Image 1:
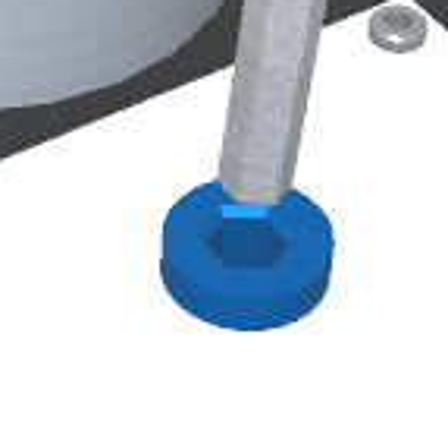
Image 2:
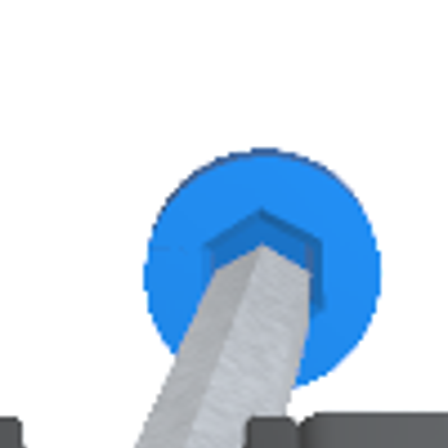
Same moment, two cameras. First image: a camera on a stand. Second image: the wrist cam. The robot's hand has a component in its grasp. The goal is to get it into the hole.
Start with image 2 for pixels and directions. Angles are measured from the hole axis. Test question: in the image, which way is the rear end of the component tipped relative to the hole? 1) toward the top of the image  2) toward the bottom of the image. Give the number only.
2
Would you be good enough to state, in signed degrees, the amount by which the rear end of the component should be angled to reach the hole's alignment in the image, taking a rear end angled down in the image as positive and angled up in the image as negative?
-2°
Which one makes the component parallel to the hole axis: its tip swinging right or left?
Left
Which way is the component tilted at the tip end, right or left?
Right
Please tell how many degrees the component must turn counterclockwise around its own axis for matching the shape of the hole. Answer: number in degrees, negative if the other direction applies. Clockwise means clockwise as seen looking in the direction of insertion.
3
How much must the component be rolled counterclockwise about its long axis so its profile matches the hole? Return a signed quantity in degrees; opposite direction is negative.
3
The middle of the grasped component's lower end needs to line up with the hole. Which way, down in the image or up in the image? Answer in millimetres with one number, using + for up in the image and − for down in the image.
0
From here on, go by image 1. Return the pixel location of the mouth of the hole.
(248, 236)
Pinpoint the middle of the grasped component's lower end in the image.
(253, 185)
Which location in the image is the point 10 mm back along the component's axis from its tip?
(267, 108)
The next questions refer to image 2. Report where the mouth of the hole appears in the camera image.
(262, 278)
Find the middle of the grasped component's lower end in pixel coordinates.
(262, 297)
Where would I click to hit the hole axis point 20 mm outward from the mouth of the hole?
(268, 336)
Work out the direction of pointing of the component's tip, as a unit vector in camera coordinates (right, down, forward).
[0.14, -0.39, 0.91]
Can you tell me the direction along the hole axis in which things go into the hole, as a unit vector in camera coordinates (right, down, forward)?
[0.04, -0.36, 0.93]
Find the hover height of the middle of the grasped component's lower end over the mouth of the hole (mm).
7
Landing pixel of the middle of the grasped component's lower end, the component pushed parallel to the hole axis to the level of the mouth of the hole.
(260, 278)
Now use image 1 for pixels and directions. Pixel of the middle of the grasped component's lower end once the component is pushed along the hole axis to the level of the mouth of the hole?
(249, 235)
